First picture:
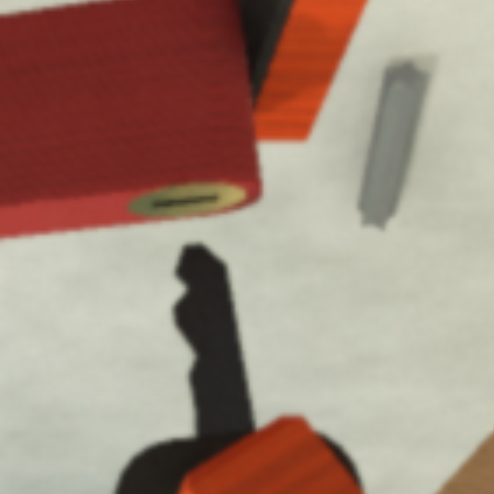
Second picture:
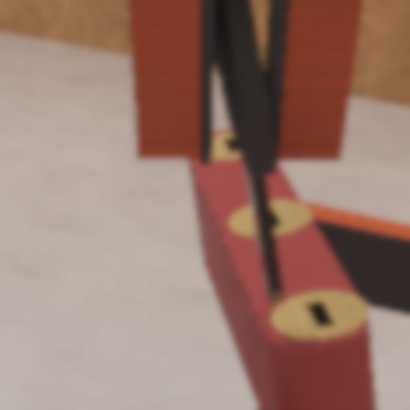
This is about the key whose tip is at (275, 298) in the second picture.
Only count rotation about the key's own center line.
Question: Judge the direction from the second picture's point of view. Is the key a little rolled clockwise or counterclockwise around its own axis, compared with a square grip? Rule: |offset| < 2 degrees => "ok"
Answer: Counterclockwise
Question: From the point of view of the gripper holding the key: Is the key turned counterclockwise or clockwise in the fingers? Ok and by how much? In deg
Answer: 8.6 degrees counterclockwise
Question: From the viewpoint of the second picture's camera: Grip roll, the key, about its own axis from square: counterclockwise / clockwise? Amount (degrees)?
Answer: 8.6 degrees counterclockwise
